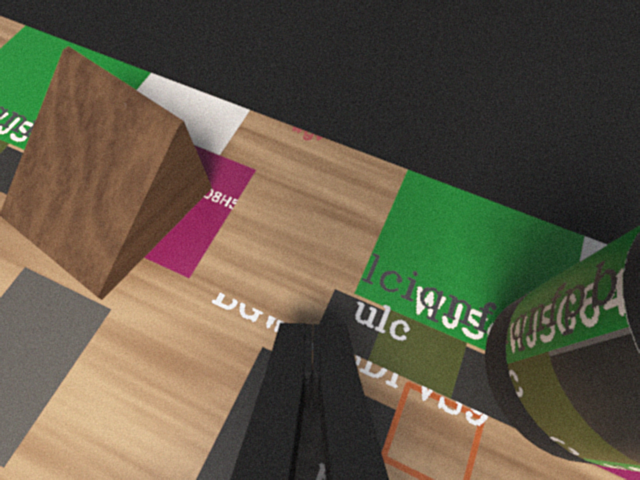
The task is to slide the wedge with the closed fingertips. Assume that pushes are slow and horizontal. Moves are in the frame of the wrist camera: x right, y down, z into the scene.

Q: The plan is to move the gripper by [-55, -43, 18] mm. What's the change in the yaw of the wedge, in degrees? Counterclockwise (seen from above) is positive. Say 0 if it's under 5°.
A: 0
